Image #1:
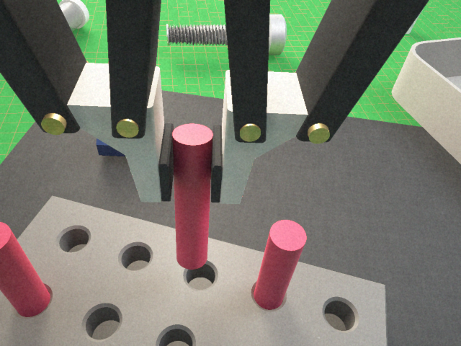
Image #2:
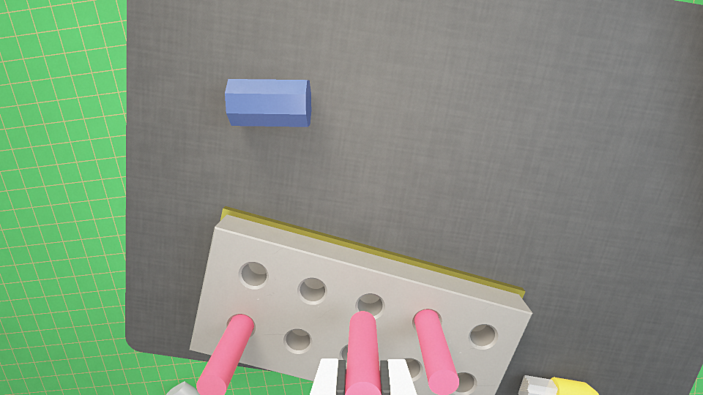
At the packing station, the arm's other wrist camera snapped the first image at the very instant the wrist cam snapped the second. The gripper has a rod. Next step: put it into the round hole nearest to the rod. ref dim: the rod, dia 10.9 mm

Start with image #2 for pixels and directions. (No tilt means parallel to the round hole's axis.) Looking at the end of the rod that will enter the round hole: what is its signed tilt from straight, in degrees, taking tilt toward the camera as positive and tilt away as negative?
-9°

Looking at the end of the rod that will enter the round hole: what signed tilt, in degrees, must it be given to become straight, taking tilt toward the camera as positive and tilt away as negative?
9°

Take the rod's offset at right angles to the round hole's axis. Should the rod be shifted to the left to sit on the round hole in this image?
No

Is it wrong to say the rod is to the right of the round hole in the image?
Yes

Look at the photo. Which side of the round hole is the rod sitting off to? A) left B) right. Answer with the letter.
A
